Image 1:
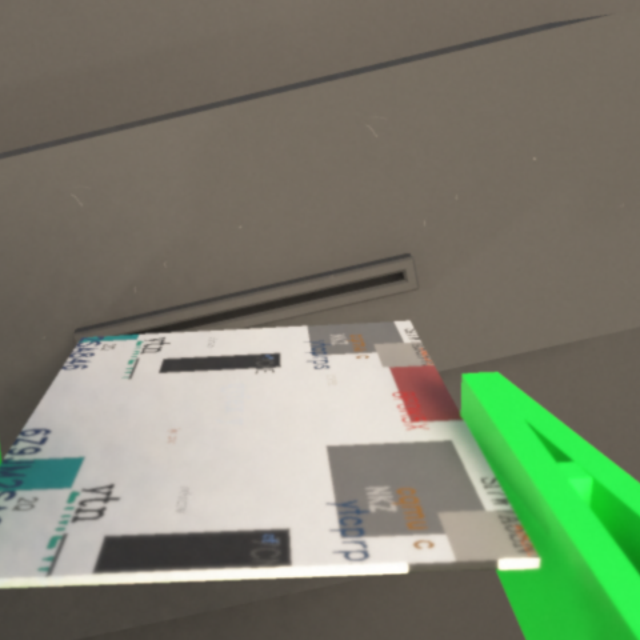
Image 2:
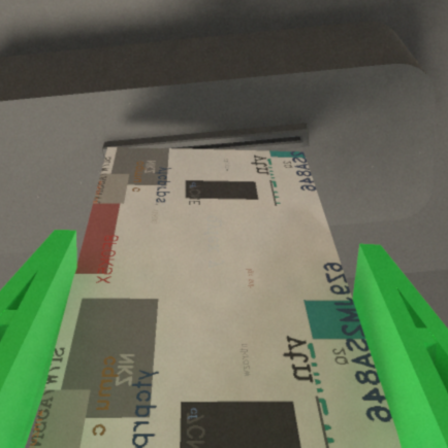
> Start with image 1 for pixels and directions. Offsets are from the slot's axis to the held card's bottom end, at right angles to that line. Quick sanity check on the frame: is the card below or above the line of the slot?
Below
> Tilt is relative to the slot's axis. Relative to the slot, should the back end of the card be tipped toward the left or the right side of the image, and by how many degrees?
Toward the right side, 2.9 degrees
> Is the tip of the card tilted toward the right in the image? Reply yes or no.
yes
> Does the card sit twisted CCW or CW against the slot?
It sits twisted 9.4° CW.
